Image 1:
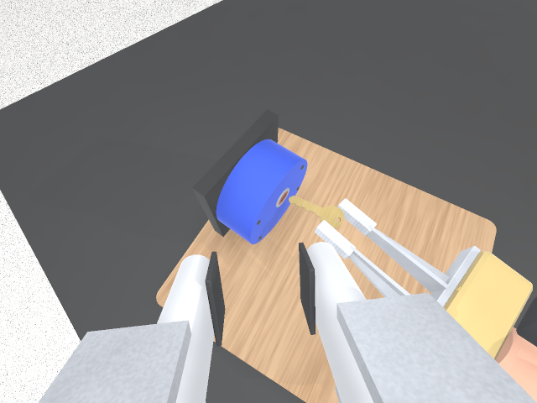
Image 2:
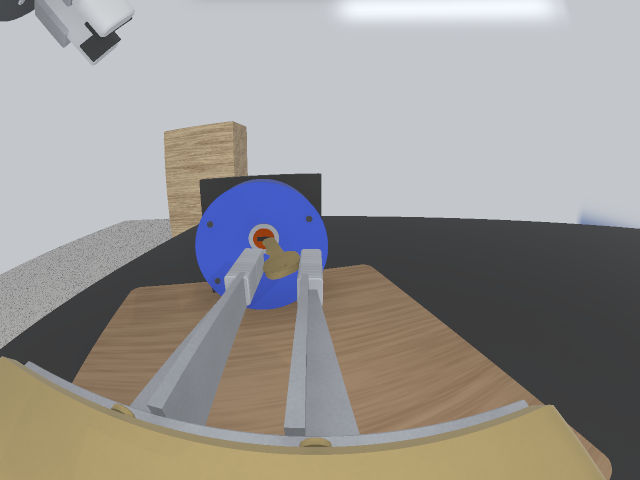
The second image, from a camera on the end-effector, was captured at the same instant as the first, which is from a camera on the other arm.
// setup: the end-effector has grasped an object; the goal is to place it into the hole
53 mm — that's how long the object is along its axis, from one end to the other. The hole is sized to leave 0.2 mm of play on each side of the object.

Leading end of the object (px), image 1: (289, 198)
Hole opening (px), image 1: (283, 197)
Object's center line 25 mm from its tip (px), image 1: (314, 209)
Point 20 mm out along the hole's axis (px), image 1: (301, 209)
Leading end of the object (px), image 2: (267, 240)
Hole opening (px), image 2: (263, 238)
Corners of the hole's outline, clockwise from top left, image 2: (256, 237), (270, 236), (270, 240), (257, 241)
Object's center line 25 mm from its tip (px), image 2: (274, 253)
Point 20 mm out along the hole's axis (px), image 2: (263, 247)
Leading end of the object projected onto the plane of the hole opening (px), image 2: (267, 238)
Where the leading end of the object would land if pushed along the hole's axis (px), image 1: (284, 195)
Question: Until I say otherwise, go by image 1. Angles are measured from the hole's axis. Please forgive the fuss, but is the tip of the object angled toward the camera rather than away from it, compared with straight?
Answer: Yes
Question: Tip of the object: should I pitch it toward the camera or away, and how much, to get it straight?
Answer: Away, 6°
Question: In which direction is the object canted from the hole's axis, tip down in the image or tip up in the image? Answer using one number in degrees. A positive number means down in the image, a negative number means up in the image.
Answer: 9
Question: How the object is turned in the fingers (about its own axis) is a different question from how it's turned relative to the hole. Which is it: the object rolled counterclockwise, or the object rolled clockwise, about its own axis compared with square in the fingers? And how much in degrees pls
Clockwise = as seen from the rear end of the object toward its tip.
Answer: Counterclockwise, 18°
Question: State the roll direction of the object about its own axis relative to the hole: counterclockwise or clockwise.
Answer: Counterclockwise
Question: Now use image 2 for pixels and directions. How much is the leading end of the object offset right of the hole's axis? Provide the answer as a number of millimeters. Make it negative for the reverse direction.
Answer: 2.4
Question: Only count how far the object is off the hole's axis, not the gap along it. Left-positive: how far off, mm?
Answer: -2.4 mm
